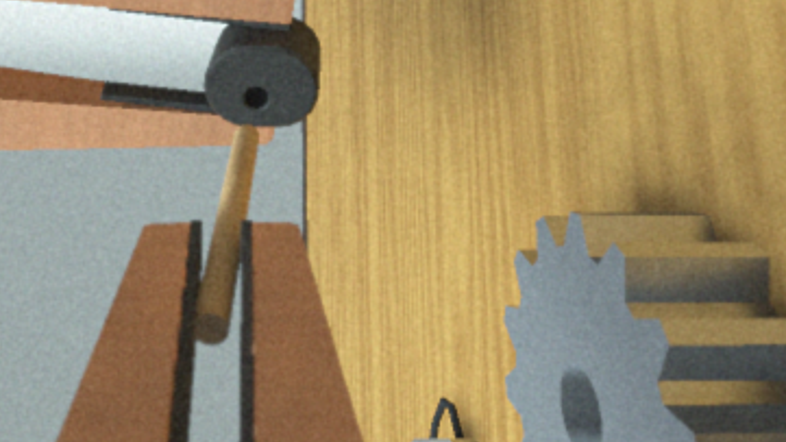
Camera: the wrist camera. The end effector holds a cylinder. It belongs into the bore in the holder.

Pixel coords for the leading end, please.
(247, 136)

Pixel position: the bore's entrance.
(256, 98)

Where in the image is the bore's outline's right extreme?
(268, 101)

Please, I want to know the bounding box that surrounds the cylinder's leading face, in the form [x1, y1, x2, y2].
[234, 124, 259, 147]

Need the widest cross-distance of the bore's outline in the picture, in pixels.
24 px

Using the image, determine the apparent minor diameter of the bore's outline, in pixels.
21 px

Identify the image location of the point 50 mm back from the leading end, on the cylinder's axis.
(212, 320)

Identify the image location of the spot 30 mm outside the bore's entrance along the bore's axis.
(238, 183)

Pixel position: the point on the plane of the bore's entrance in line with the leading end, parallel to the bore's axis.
(256, 93)

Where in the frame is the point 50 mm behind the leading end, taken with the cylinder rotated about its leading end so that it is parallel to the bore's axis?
(202, 343)

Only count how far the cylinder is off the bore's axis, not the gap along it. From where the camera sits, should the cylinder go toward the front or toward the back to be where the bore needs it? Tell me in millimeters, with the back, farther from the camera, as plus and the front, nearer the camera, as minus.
+1 mm

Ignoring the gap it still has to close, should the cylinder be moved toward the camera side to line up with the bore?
No

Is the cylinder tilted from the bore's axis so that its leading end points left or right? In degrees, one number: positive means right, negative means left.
-1

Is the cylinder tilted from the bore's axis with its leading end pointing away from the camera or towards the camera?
Away
